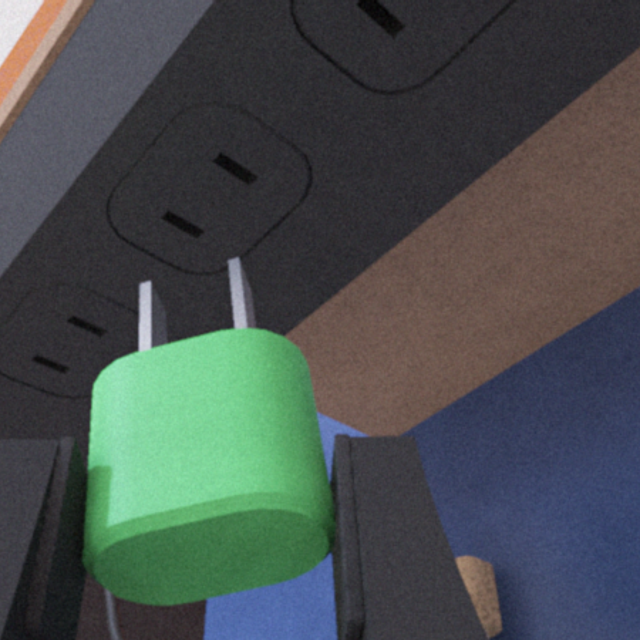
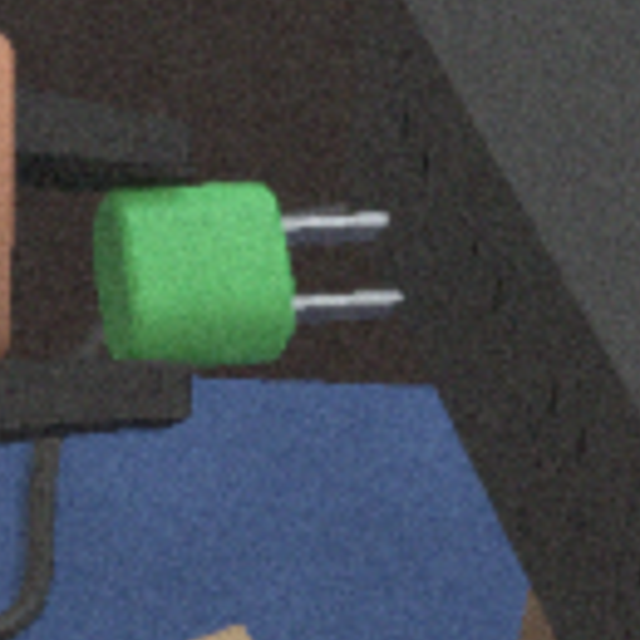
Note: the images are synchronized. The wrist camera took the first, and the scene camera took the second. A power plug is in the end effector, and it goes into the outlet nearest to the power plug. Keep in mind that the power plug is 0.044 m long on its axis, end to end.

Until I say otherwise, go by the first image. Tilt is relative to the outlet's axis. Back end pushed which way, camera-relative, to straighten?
Away from the camera.
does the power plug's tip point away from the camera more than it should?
yes
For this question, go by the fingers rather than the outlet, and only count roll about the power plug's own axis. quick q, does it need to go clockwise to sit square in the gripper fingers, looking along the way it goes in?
yes
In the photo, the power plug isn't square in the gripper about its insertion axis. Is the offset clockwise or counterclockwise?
Counterclockwise
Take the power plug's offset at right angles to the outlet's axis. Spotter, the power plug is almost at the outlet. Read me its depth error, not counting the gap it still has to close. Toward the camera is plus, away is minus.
-4 mm
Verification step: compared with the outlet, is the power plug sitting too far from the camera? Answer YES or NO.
YES
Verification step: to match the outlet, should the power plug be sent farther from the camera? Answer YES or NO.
NO
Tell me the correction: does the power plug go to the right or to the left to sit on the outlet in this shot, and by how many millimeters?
To the right, 2 millimeters
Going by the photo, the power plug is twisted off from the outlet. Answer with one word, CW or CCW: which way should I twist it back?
CCW
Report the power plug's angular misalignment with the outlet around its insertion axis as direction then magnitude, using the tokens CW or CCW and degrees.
CW 35
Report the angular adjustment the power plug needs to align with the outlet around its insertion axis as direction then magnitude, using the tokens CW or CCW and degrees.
CCW 35
